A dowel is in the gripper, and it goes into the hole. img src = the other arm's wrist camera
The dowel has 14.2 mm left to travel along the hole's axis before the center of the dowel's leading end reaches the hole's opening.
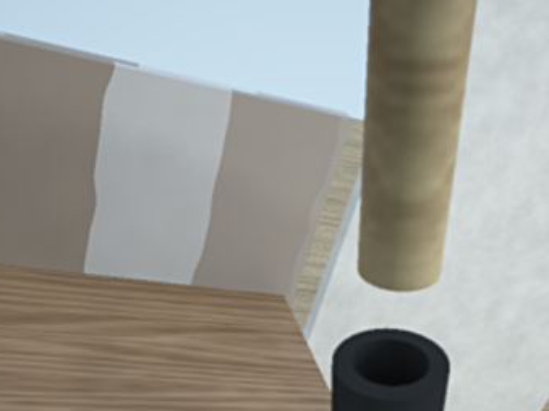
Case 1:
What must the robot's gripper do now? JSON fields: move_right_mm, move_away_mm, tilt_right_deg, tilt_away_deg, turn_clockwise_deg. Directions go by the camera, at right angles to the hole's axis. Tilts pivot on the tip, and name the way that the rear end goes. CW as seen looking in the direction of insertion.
{"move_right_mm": -0.1, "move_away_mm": 0.0, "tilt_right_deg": 0, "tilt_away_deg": 0, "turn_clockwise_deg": 0}
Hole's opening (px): [390, 361]
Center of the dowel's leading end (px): [399, 269]
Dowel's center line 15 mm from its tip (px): [409, 148]
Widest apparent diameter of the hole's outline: 78 px
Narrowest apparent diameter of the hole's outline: 47 px
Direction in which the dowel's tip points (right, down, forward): [0.00, 0.78, 0.63]
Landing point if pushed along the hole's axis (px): [391, 361]
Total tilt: 0 degrees
